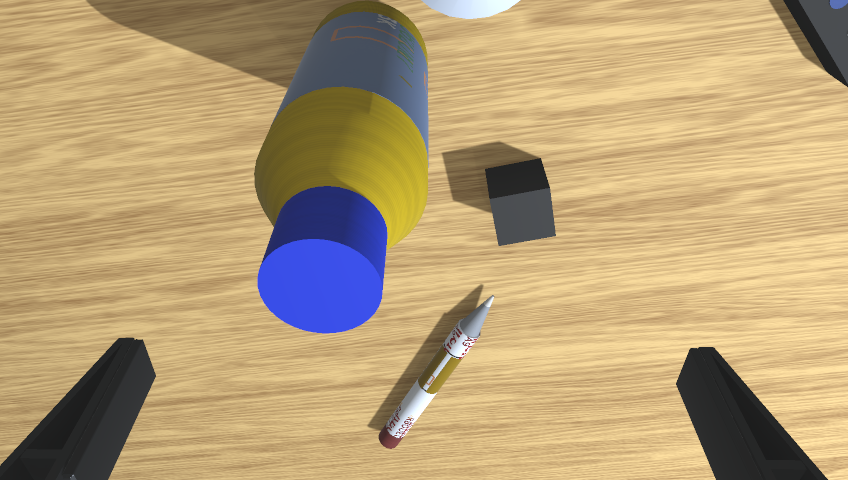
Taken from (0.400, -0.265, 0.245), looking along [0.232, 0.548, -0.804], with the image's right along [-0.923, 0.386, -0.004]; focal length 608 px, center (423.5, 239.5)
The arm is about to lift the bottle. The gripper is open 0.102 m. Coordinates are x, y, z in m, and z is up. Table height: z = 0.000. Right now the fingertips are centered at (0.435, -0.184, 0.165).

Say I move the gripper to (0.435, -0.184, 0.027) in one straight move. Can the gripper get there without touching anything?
No

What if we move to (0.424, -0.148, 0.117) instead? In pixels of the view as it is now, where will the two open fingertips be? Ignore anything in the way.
(325, 300) and (683, 306)

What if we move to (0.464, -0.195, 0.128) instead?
(83, 243) and (504, 251)
